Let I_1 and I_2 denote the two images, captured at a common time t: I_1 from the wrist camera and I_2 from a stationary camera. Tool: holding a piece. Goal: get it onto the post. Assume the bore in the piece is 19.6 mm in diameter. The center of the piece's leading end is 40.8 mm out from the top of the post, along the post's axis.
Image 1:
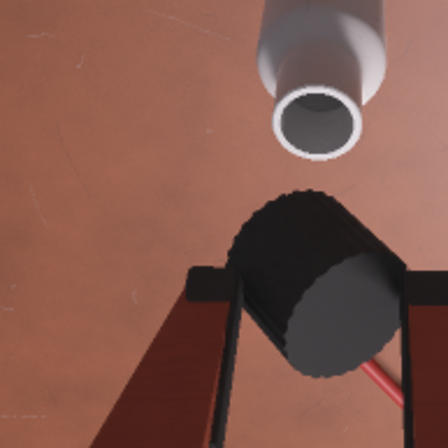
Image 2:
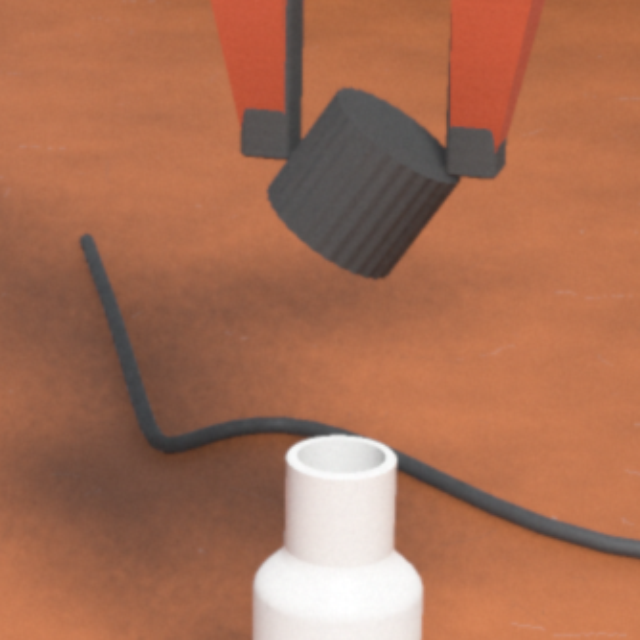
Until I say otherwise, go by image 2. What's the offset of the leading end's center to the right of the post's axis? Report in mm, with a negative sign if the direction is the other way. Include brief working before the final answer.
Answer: Leading end at [328, 230], post at [341, 455]
Gap along the axis ≈ 40.8 mm
Pushed straight on, it lands at [323, 452]
Its miss has a component of 18.3 px left
Scale that way ≈ 5.72 px/mm
Offset = 18.3 / 5.72 = 3.2 mm
So: -3.2
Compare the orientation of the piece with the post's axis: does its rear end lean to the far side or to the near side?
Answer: near side
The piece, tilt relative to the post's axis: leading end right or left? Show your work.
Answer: Leading end at [328, 230]
20 mm back along its center line: [396, 139]
If it were straight, that would be at [331, 116]
The difference has a component of 65.7 px right
At about 6.0 px/mm, that's 65.7 / 6.0 = 11.0 mm
Its rear end leans asin(11.0 / 20) = 33° that way, so its leading end points left
So: left
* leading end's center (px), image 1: [288, 251]
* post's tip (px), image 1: [317, 124]
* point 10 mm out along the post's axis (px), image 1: [315, 152]
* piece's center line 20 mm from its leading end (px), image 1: [347, 313]
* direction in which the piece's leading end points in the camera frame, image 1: [-0.57, -0.52, 0.64]
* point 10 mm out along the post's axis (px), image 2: [342, 402]
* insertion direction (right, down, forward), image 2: [0.01, 0.93, 0.36]
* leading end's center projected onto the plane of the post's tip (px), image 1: [300, 121]
